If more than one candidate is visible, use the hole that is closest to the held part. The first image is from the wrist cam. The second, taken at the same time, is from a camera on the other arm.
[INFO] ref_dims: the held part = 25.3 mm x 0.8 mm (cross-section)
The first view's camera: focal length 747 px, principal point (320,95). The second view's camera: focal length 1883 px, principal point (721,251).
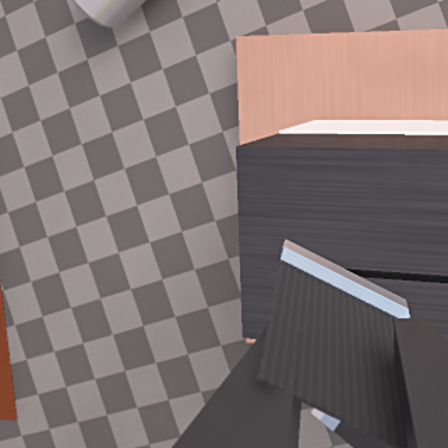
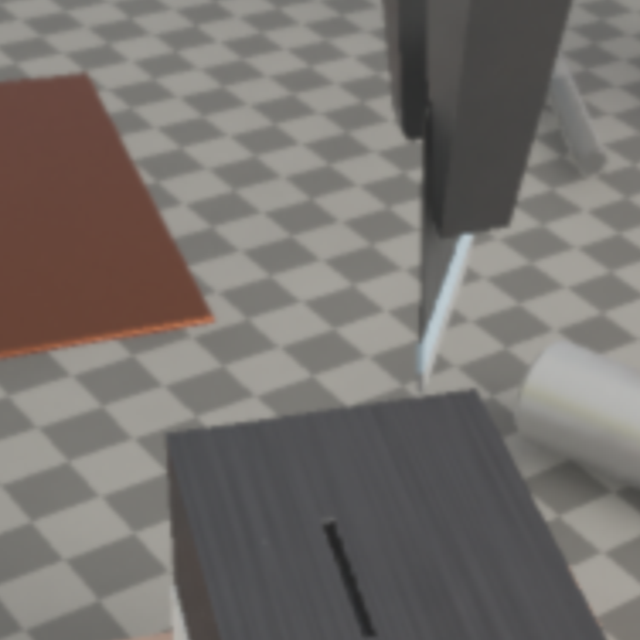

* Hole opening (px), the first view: (396,276)
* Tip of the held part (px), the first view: (345,271)
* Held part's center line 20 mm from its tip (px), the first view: (346,319)
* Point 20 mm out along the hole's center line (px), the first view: (375,304)
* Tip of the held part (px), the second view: (445,319)
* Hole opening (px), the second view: (348,575)
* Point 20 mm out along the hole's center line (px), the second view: (347,460)
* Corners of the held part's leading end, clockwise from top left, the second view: (465,252), (471,254), (423,391), (417,390)
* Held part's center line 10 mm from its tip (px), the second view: (446,270)
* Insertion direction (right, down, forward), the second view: [-0.10, 0.87, 0.49]
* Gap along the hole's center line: 40 mm
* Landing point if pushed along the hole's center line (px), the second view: (438,558)
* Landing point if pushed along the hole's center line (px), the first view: (394,222)
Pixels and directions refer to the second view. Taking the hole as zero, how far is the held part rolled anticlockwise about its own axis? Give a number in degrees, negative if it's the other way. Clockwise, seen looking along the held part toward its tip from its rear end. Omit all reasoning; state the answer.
-30
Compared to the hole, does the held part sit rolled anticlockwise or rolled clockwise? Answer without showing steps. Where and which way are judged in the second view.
Clockwise
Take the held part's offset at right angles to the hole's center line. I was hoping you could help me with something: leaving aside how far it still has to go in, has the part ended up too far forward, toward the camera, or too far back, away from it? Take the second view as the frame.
back
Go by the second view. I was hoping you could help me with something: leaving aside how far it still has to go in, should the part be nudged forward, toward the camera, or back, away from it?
forward
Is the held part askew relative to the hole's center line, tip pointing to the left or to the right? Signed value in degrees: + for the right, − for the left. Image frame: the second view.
1
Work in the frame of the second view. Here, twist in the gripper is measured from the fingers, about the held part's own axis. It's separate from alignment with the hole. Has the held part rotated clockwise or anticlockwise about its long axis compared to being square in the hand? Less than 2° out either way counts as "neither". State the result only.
Clockwise
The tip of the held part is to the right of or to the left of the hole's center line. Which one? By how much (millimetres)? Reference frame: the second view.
13 mm right
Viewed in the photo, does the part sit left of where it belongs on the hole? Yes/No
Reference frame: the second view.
No
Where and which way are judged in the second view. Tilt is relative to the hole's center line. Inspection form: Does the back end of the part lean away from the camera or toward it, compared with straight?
The back end leans 18° toward the camera.
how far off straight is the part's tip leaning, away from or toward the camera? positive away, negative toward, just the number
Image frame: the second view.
+18°
